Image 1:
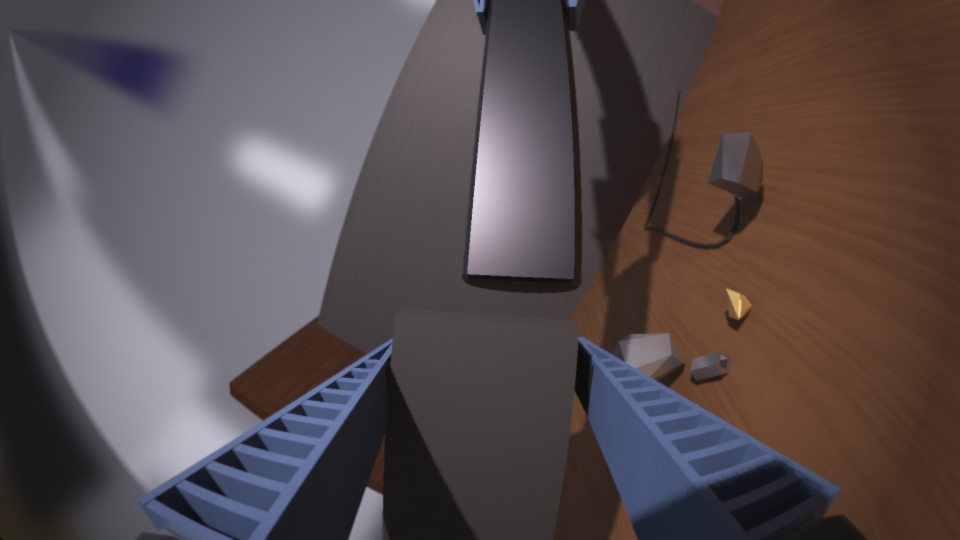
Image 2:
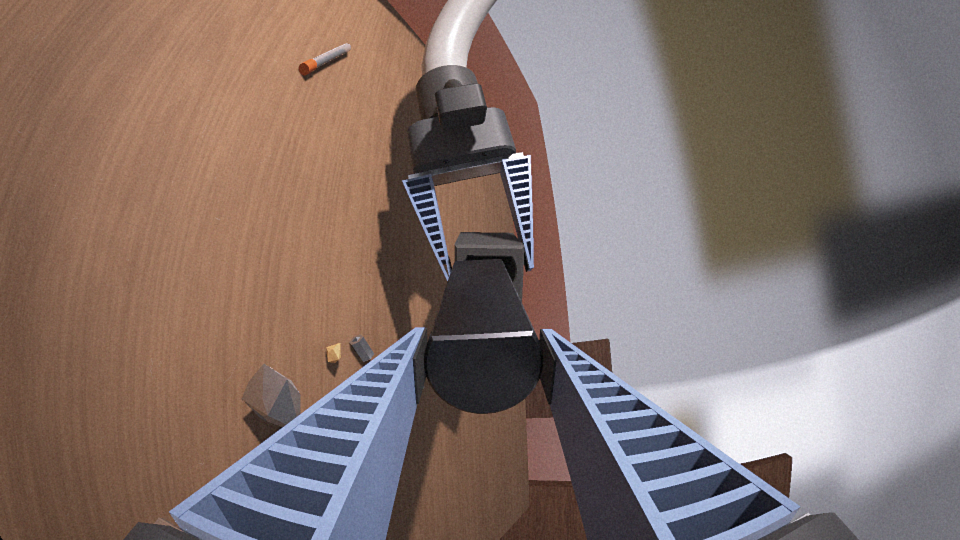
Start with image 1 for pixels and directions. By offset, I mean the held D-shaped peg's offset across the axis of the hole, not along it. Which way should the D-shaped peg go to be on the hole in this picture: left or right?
left
